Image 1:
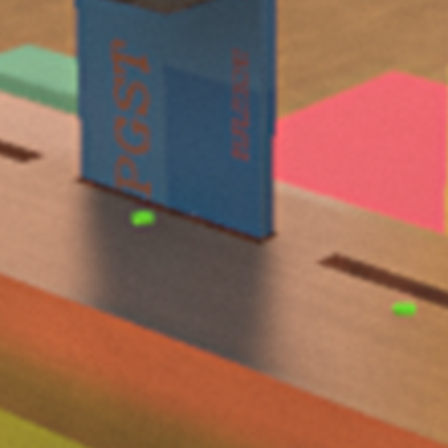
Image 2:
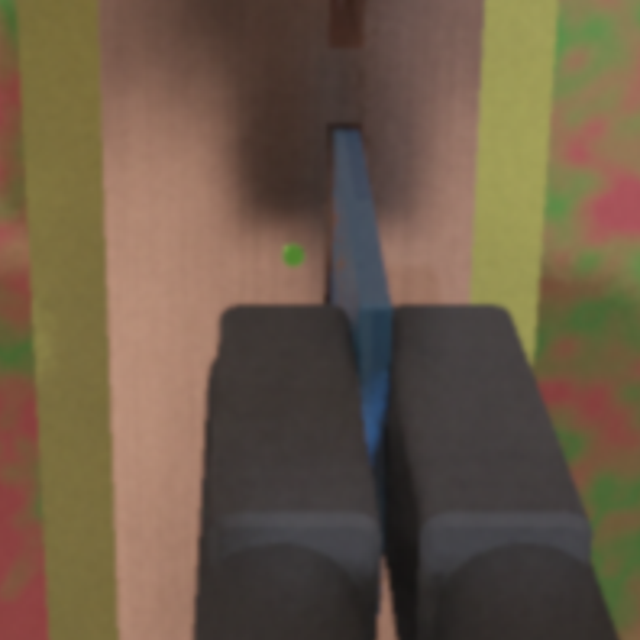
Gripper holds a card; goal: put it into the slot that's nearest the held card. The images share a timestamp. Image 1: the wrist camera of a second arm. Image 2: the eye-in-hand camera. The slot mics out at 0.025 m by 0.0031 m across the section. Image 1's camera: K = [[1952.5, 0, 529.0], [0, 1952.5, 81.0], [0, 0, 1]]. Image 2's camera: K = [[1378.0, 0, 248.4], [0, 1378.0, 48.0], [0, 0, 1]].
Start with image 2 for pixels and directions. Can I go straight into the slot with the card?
Yes. It's lined up and straight, so slide it straight in.
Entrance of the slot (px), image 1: [173, 206]
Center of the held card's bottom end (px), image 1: [175, 204]
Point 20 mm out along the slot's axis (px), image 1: [170, 14]
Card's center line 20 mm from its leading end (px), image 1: [172, 13]
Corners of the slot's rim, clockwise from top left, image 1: [71, 179], [93, 171], [280, 234], [259, 244]
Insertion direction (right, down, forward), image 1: [-0.05, 0.94, 0.34]
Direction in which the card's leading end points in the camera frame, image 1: [-0.05, 0.94, 0.34]
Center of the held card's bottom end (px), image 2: [344, 257]
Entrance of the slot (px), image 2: [341, 254]
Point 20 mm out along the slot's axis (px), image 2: [358, 370]
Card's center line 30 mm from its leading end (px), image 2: [369, 449]
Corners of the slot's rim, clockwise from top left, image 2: [327, 123], [362, 123], [356, 378], [322, 378]
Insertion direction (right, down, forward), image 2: [0.00, -0.29, 0.96]
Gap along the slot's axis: 0.0002 m
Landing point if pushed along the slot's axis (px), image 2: [343, 256]
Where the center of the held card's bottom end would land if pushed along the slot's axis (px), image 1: [175, 206]
